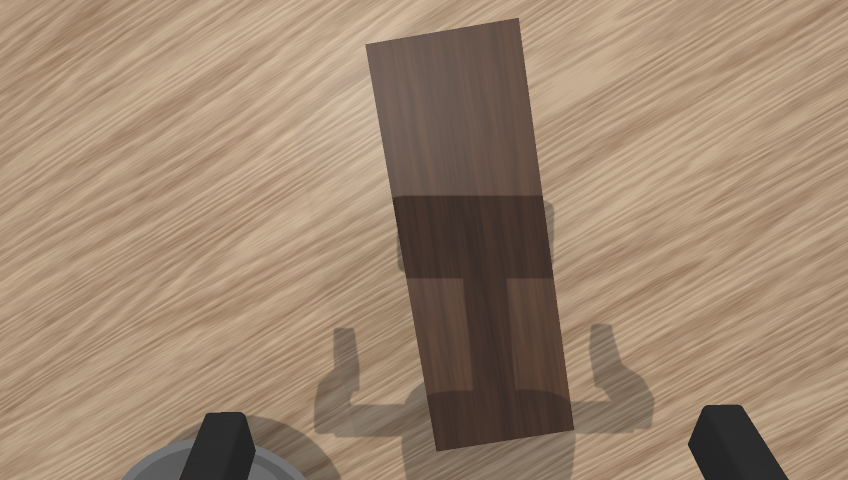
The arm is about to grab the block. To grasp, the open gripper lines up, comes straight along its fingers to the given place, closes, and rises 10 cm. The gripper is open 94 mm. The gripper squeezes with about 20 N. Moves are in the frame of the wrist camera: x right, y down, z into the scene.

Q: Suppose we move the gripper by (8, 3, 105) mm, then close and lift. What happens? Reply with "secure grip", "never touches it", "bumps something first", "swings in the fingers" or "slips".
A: secure grip

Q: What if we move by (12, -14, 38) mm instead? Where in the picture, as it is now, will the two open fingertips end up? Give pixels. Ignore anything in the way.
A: (338, 333) and (668, 328)

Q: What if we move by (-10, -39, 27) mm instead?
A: (246, 246) and (604, 240)

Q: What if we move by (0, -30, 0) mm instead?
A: (251, 290) and (693, 284)

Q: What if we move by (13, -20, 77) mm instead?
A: (356, 297) and (619, 293)
